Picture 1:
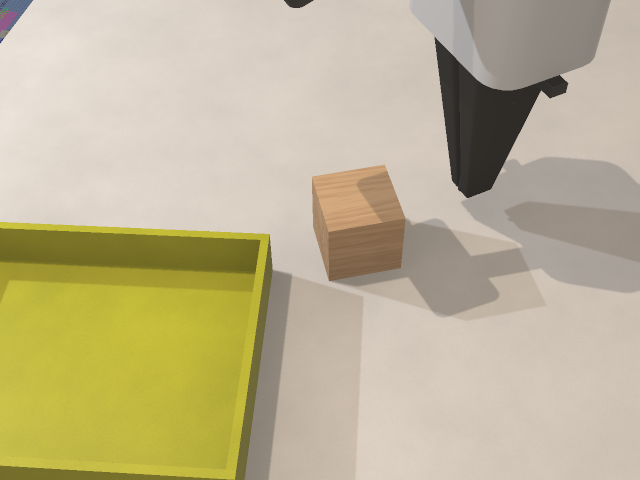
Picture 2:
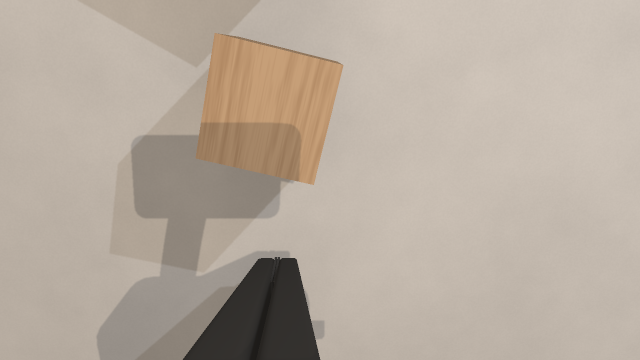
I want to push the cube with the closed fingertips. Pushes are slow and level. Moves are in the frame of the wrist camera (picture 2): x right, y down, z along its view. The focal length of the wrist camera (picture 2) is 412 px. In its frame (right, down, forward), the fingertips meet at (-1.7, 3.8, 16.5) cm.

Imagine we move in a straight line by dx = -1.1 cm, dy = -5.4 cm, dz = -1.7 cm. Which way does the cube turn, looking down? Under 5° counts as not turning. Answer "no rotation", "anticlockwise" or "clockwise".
clockwise
